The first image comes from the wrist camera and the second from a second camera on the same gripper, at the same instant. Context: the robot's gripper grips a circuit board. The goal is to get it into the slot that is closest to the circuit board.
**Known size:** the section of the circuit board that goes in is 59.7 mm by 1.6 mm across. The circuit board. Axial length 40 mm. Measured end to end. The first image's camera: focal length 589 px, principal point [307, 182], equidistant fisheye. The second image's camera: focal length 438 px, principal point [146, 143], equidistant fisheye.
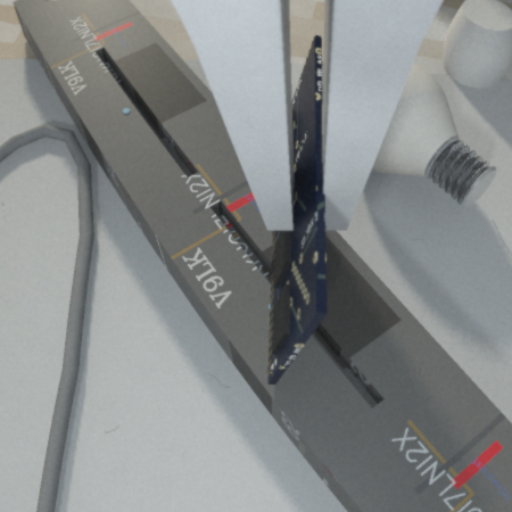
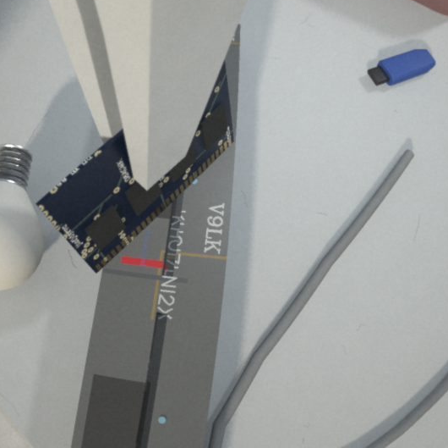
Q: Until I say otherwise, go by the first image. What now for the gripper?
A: Swing the circuit board's rear end 11 degrees to the left, pivoting on its lower end. Turn it 37 degrees anticlockwise, as seen from its rear end. Shift the circuit board 3 mm to the right and 9 mm nearer to the camera. Then push it straight in.

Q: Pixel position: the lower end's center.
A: [275, 256]

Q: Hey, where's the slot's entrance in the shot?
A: [289, 296]

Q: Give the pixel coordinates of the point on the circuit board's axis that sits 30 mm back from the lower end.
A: [306, 181]

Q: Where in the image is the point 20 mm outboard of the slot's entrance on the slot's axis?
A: [291, 251]

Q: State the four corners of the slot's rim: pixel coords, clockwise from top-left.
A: [209, 206], [221, 200], [384, 399], [372, 408]

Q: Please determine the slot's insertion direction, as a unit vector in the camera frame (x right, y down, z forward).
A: [-0.05, 0.60, 0.80]

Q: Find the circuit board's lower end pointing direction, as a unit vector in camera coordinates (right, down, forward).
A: [-0.24, 0.56, 0.79]

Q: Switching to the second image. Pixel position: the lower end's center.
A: [167, 203]

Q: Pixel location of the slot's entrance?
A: [180, 180]

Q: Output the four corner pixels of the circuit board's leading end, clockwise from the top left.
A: [95, 268], [228, 141], [232, 143], [98, 271]

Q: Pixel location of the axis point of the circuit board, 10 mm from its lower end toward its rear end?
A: [161, 186]

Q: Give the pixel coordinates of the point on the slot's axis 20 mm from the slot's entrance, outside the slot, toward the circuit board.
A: [177, 150]

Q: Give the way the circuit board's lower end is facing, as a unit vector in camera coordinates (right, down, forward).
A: [0.22, 0.60, 0.77]

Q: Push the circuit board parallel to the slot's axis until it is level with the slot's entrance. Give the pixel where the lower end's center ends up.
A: [168, 206]

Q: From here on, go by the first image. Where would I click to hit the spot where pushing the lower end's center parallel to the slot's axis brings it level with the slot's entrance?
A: [275, 261]

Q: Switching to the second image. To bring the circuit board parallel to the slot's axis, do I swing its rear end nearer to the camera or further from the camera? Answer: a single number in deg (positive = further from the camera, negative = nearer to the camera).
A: -10

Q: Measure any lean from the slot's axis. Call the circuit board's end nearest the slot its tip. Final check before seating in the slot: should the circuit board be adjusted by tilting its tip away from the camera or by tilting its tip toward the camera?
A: It should be adjusted by tilting its tip 10° away from the camera.
